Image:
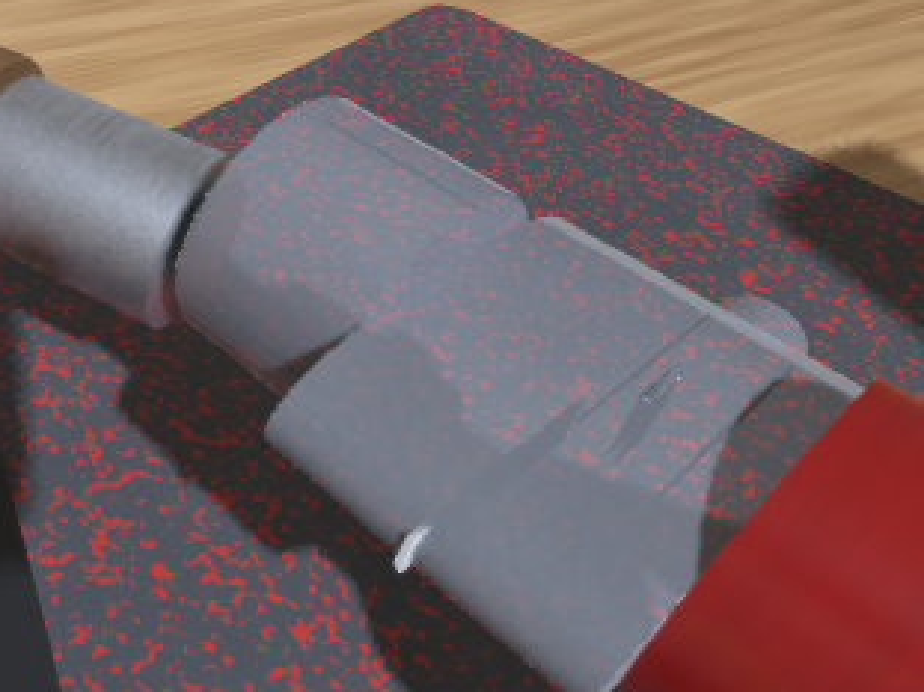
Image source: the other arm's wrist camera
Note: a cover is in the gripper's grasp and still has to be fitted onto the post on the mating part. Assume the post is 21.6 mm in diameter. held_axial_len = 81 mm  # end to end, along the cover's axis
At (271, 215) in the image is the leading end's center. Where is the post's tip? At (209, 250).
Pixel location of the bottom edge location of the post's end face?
(177, 320)
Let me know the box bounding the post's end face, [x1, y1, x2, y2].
[171, 179, 246, 320]
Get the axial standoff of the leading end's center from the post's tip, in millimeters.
6
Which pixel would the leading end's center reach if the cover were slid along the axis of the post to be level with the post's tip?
(222, 194)
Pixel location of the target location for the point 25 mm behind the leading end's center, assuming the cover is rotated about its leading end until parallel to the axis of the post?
(512, 319)
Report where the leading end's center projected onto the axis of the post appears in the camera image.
(256, 271)
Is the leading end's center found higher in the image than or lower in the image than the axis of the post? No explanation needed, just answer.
Higher
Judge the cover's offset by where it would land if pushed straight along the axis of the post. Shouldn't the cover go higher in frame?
No
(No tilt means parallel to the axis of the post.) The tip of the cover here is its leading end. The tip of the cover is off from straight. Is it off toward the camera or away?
away
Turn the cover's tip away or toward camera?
toward
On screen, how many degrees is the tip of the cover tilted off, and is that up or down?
10°, up
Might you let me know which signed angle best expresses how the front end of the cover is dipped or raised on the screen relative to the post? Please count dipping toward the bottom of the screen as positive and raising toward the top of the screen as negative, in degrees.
-10°
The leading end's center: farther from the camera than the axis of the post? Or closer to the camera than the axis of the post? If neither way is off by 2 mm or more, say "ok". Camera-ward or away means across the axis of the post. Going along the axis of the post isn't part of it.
Closer
